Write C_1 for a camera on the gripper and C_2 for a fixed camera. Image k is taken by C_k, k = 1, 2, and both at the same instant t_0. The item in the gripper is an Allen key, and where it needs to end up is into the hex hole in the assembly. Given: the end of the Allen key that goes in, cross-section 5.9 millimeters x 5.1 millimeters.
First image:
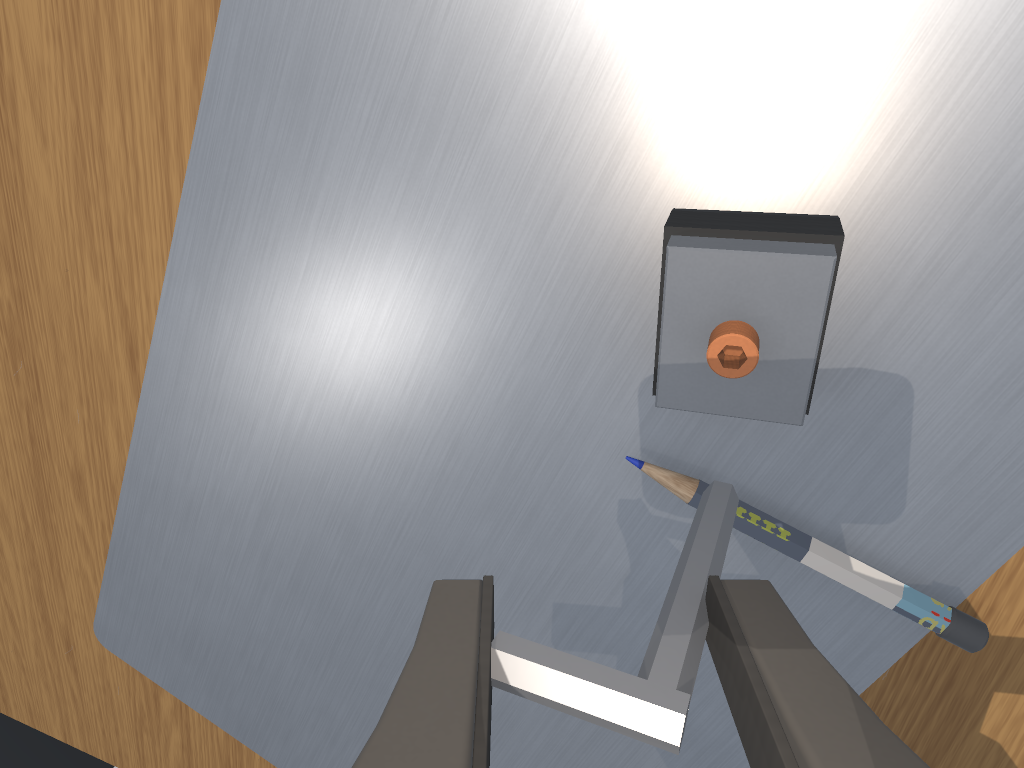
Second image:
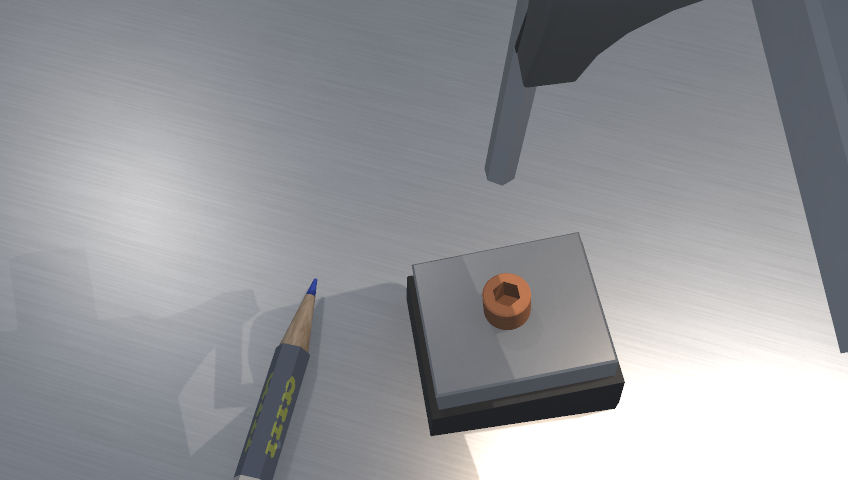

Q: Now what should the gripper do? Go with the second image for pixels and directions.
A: Tilt the Allen key's rear end 10.0 degrees left and 6.8 degrees closer to the camera, pivoting on its tip. Shift the Allen key 0.8 mm farther from the camera. Then push it straight in.
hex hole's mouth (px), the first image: (732, 357)
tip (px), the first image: (721, 495)
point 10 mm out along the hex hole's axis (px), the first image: (730, 377)
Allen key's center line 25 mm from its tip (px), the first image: (698, 572)
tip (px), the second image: (499, 174)
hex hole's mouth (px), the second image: (506, 293)
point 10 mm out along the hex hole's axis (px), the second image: (505, 274)
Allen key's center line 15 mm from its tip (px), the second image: (511, 117)
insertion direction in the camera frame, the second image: [0.10, 0.50, 0.86]
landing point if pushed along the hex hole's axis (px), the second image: (504, 297)
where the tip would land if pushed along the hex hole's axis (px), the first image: (735, 359)

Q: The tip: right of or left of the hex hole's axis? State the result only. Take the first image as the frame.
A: right
